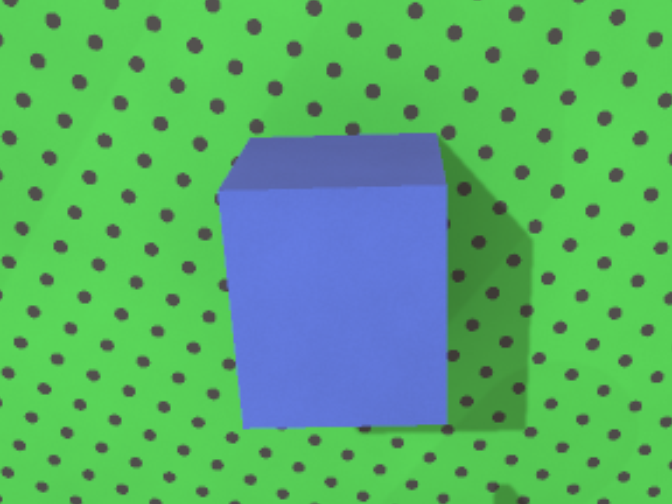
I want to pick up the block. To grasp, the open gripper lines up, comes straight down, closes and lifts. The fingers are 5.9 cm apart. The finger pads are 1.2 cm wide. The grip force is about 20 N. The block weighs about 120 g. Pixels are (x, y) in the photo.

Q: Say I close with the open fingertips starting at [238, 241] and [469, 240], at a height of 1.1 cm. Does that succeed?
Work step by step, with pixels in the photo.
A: Way in: clear.
The fingers overlap it by 3.6 cm from their tips.
Width at the pads: 4.7 cm
Once gripped, the pads press on it head-on.
Weight: about 120 g
Center of mass: [343, 274], 0.4 cm horizontally from the middle of where it's gripped
The pads can hold that.
Answer: Yes.
